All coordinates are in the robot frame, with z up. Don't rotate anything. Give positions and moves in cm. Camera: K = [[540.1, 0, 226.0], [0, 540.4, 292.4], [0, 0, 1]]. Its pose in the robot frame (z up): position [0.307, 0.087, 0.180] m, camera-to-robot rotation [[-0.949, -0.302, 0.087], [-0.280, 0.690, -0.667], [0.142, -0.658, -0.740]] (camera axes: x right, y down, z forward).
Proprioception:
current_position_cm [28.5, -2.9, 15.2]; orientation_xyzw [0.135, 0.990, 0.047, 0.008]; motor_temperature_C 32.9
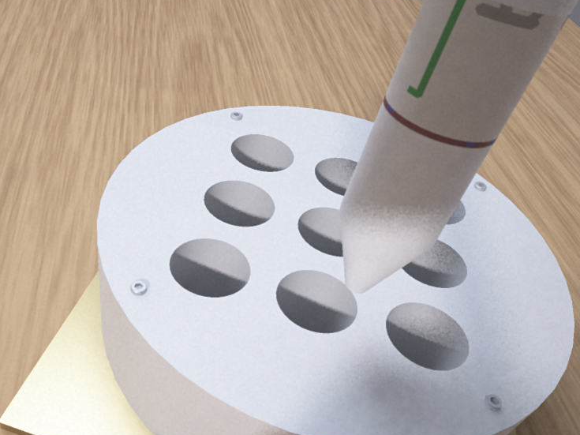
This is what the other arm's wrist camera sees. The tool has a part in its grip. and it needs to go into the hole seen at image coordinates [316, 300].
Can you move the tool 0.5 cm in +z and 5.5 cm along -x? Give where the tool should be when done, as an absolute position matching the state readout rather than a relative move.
[23.0, -2.9, 15.7]

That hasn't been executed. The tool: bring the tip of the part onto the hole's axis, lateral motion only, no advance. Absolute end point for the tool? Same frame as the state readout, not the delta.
[29.2, -4.2, 15.2]

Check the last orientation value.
[0.135, 0.990, 0.047, 0.008]
